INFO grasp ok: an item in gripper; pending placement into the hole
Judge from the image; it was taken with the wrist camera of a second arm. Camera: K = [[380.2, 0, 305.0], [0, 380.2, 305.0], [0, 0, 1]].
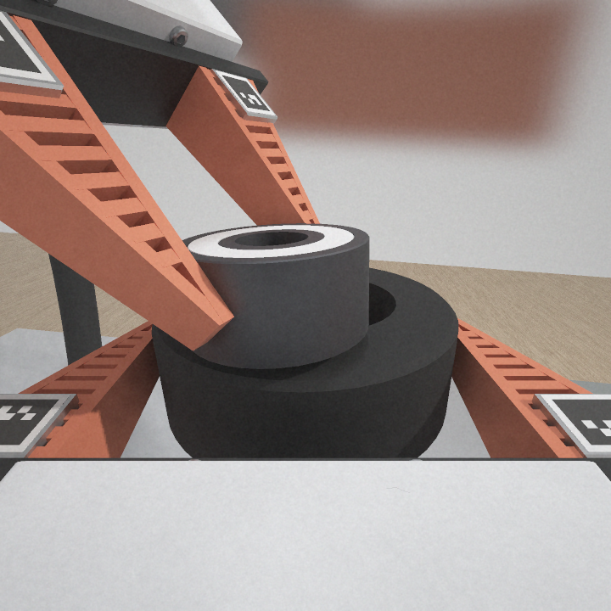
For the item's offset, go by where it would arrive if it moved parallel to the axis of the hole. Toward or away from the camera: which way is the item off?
Toward the camera
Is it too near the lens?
Yes
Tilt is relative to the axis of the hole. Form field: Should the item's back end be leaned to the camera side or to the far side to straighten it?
The back end should be leaned 2° to the camera side.
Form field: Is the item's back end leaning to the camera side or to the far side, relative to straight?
The back end leans 2° to the far side.
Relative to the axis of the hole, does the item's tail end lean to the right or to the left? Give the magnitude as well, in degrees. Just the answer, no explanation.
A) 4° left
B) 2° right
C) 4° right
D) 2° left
D
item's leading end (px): (278, 323)
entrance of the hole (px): (321, 299)
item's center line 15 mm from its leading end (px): (273, 263)
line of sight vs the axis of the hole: 68°
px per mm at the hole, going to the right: 3.3
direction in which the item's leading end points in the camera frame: [0.05, 0.94, 0.35]
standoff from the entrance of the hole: 3.1 mm
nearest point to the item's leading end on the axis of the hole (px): (321, 289)
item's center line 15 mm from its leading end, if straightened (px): (275, 264)
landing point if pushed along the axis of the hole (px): (279, 335)
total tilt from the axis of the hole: 3°
